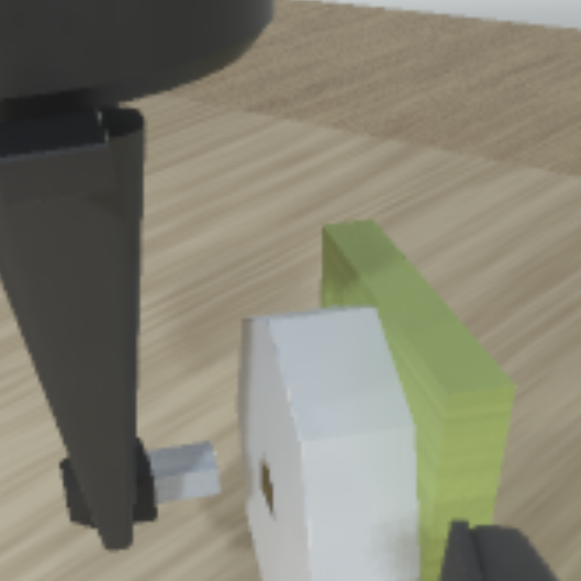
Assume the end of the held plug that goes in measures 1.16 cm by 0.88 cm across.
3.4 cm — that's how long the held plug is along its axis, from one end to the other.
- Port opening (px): (267, 487)
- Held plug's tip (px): (213, 467)
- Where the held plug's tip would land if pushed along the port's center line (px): (256, 461)
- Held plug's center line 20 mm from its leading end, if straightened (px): (127, 479)
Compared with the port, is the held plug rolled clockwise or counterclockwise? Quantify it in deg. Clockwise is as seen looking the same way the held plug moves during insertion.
Hard to tell from this view: probably between 24 deg clockwise and 8 deg counterclockwise. I'd look again from closer, or from another side.
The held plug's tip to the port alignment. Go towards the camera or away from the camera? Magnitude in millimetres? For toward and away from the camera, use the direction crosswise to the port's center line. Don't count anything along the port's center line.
Unclear from this view: probably between 18.0 mm towards and 1.0 mm away. A closer look or another angle would help.
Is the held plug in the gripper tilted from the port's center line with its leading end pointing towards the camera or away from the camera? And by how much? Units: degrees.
2 deg away
